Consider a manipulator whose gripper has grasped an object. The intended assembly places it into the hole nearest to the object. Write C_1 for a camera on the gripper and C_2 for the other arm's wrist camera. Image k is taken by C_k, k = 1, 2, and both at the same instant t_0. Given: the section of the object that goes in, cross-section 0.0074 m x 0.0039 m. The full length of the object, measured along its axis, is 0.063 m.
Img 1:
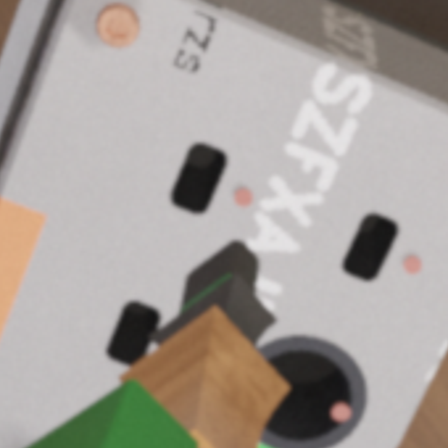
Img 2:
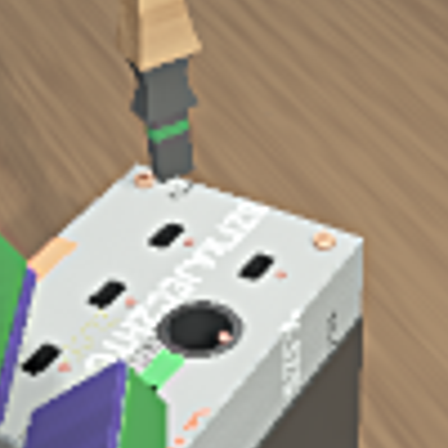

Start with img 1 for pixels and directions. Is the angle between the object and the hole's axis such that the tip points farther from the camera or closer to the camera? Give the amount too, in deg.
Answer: 1° farther
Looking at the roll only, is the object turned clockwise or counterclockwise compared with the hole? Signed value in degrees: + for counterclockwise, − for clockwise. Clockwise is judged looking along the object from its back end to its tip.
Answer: -28
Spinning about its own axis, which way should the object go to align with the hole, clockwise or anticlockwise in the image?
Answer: It should go anticlockwise.
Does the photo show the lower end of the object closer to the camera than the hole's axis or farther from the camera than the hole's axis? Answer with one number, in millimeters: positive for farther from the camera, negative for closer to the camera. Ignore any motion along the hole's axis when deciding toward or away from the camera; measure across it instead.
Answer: 2.6
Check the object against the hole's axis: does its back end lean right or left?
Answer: left
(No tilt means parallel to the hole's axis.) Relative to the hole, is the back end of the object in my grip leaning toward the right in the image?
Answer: No
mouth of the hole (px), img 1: (198, 178)
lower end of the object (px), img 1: (223, 269)
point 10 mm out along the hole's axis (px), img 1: (195, 216)
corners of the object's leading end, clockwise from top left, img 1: (181, 276), (239, 233), (265, 263), (207, 305)
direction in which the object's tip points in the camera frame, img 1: [-0.06, -0.52, 0.85]
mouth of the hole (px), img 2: (167, 235)
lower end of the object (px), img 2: (173, 172)
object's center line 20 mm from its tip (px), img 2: (160, 72)
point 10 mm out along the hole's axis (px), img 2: (163, 191)
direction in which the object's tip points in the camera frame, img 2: [0.06, 0.75, 0.66]
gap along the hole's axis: 16.4 mm
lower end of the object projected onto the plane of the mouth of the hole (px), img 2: (178, 245)
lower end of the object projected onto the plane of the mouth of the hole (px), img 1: (226, 204)
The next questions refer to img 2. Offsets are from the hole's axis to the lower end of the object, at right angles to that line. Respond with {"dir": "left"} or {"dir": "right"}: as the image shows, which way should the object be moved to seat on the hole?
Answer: {"dir": "left"}
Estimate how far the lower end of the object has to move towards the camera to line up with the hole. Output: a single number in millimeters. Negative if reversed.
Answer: -3.4
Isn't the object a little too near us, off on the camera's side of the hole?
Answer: Yes
